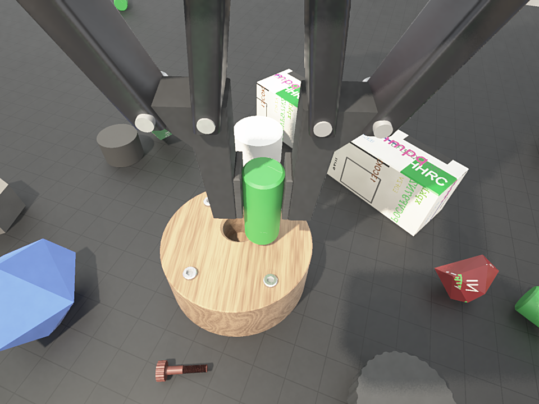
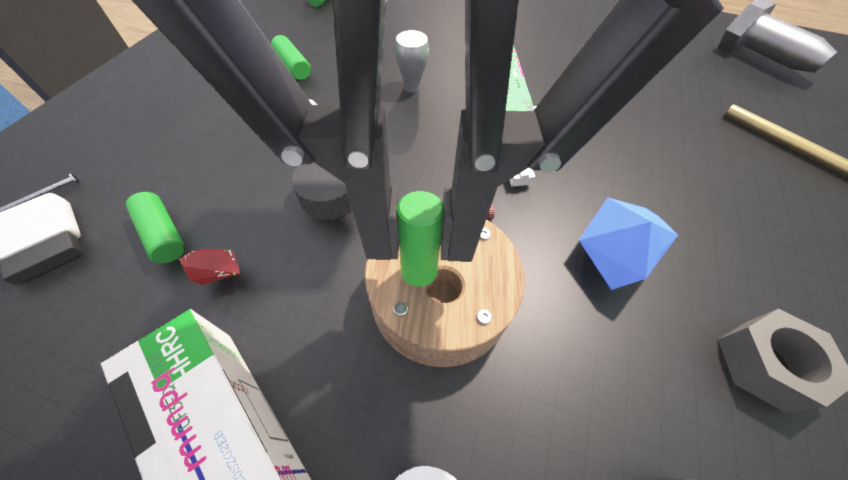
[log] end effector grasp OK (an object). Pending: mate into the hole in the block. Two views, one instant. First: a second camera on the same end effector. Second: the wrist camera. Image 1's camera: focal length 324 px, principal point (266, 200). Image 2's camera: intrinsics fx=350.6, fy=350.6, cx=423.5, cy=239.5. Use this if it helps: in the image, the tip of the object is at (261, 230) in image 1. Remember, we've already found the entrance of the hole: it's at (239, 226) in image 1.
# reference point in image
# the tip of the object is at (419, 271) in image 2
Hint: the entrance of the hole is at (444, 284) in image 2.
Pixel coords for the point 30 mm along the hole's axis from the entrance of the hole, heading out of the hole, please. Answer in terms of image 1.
(236, 177)

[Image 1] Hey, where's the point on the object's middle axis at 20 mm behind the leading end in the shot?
(262, 202)

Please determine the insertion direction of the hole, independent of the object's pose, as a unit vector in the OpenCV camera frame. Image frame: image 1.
[-0.02, 0.66, 0.75]

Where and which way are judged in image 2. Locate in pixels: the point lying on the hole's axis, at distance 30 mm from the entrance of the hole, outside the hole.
(450, 244)

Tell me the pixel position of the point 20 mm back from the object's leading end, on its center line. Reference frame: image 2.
(419, 240)

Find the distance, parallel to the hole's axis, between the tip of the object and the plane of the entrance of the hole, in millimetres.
2.7 mm

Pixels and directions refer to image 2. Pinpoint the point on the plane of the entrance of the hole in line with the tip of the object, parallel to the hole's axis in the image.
(418, 274)

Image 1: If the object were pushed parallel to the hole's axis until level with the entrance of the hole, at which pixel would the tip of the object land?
(261, 234)

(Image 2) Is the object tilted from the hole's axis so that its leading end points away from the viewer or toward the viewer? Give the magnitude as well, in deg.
4° toward

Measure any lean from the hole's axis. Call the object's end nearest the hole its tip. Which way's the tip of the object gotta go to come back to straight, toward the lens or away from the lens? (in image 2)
Away

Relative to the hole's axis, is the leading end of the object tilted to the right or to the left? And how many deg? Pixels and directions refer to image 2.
1° right

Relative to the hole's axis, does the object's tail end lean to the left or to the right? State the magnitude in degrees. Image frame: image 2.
1° left

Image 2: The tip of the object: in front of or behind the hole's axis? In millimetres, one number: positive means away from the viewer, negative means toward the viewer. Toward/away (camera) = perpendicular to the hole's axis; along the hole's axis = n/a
3.2

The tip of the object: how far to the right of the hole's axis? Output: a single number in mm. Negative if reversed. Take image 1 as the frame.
9.6

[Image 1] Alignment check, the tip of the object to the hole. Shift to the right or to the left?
Left

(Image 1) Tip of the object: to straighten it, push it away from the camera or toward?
Toward

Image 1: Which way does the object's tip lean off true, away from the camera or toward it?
Away
